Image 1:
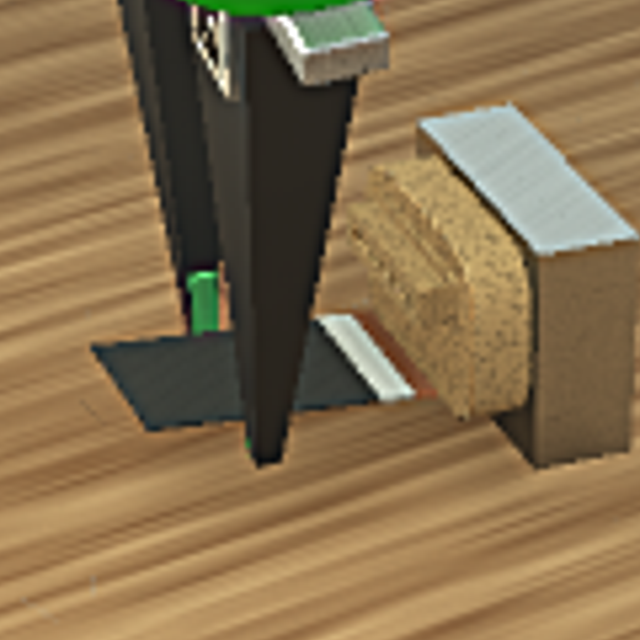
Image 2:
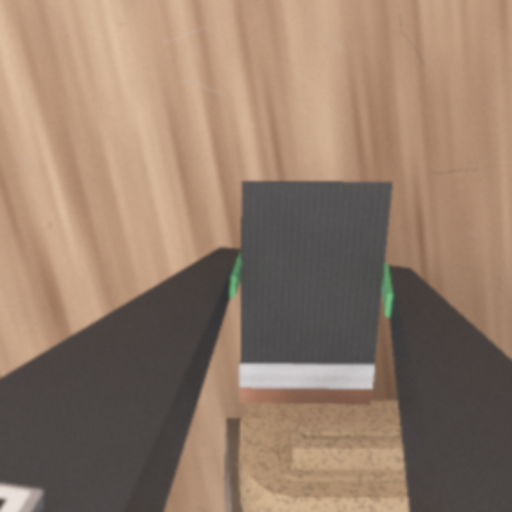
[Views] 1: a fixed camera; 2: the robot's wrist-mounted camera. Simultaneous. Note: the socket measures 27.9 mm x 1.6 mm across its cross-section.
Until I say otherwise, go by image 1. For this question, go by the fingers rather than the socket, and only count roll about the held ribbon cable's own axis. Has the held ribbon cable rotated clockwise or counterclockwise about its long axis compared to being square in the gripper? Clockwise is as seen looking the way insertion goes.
counterclockwise
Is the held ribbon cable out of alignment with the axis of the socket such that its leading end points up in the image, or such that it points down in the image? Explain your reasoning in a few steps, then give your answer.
Leading end at [403, 352]
50 mm back along its center line: [123, 387]
If it were straight, that would be at [119, 406]
The difference has a component of 18.2 px up in the image
At about 6.19 px/mm, that's 18.2 / 6.19 = 2.9 mm
Its rear end leans asin(2.9 / 50) = 3° that way, so its leading end points down in the image
Answer: down
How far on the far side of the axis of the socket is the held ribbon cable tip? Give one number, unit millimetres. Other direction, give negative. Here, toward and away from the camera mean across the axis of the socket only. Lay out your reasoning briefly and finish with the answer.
Image 1: leading end at [403, 352], socket at [382, 266]
Image 2: leading end at [305, 401], socket at [375, 436]
Let g be the gap along the axis, d the offset away from image 1's camera, and s the offset downward in image 1
s ≈ 14.8 mm
In image 1 it looks -1.0 mm out along the axis: 0.95 g + 0.32 d = -1.0
In image 2 it looks -15.1 mm across the axis (right is positive): 0.69 d - 0.72 s = -15.1
Solving: g = 1.1 mm, d = -6.4 mm
Answer: -6.4
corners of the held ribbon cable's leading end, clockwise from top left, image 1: [372, 311], [436, 390], [435, 395], [371, 316]
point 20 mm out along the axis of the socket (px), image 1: [270, 286]
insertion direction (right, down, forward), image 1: [0.93, -0.22, 0.30]
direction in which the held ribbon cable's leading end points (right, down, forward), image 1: [0.91, -0.17, 0.39]
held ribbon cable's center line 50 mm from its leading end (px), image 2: [316, 185]
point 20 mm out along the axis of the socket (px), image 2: [386, 349]
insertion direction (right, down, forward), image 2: [-0.03, 0.94, 0.35]
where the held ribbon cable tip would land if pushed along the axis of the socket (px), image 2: [304, 406]
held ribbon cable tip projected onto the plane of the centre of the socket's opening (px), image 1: [410, 351]
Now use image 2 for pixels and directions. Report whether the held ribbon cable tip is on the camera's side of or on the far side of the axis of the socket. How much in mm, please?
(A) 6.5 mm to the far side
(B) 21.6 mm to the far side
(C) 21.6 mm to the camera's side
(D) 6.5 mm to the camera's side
A
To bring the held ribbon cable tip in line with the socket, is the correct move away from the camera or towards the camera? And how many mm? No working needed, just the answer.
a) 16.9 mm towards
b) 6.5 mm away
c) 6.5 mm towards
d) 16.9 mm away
c
